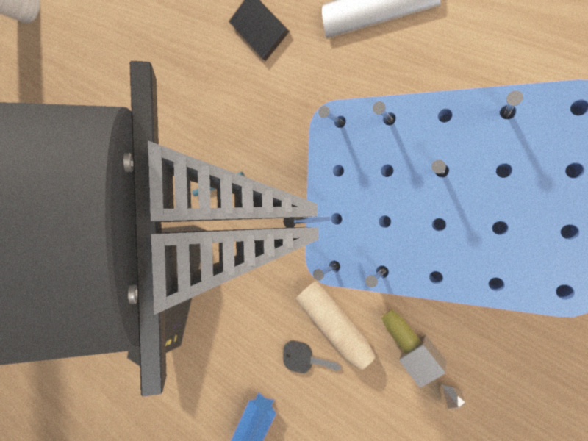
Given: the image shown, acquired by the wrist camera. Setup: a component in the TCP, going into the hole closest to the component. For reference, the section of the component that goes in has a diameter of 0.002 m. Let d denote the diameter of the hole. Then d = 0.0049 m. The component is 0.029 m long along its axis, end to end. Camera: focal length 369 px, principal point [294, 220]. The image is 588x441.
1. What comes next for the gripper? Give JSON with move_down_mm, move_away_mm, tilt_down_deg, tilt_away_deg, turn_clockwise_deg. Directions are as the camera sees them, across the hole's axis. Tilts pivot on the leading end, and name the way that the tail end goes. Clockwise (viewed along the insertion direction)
{"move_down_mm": 0.5, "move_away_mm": 2.7, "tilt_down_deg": 2, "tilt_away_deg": -8, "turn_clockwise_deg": 0}
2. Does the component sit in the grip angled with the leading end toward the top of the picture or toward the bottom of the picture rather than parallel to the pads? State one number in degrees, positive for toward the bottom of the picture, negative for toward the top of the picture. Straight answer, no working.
-1
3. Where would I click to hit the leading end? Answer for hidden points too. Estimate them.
[331, 218]
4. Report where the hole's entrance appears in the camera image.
[336, 219]
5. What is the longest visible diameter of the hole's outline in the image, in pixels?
12 px
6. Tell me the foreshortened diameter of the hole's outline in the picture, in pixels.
11 px
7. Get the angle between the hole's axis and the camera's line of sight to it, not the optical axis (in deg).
18°
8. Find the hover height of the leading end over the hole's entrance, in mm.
13.9 mm
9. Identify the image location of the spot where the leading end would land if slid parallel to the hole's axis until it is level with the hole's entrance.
[342, 217]
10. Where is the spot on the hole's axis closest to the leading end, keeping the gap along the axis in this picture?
[325, 220]
